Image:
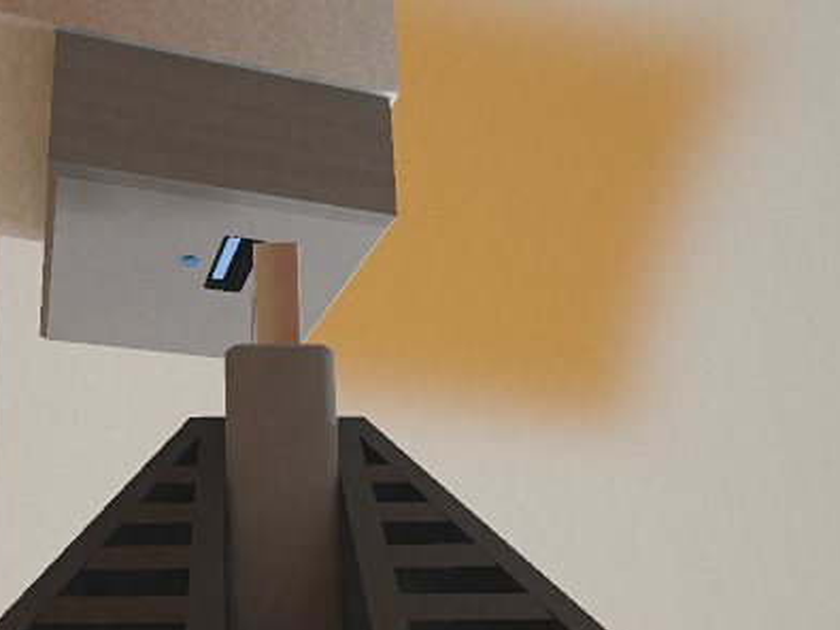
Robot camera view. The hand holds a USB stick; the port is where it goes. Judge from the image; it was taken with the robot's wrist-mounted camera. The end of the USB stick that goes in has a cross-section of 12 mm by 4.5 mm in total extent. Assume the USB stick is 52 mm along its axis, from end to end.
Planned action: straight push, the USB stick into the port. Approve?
No. Turn the USB stick 14° clockwise, as seen from its rear end. Shift the USB stick 4.7 mm left and 14.3 mm to the far side. Then push it straight in.
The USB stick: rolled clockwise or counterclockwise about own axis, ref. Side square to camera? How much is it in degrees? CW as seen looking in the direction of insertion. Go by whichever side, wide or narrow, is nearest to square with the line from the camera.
clockwise, 3°
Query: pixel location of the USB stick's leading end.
[273, 273]
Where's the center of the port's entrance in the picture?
[232, 265]
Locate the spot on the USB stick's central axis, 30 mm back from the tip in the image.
[279, 554]
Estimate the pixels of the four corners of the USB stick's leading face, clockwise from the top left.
[253, 241], [299, 241], [291, 302], [251, 302]
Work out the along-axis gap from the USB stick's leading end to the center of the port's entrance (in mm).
9.6 mm
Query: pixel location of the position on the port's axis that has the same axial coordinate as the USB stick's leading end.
[233, 336]
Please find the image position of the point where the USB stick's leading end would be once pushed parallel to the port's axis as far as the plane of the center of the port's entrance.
[272, 194]
